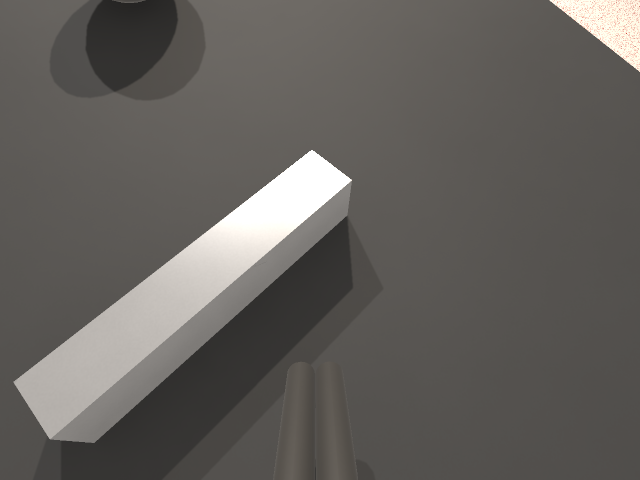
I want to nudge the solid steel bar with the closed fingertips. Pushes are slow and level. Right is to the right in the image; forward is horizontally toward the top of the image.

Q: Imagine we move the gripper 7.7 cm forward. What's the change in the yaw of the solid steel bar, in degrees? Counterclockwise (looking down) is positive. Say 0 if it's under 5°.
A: 15

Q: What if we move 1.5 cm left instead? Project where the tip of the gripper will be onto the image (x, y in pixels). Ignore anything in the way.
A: [266, 382]

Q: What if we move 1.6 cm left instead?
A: [262, 382]

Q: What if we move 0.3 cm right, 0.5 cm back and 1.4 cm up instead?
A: [324, 391]

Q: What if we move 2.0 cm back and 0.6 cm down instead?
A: [314, 455]
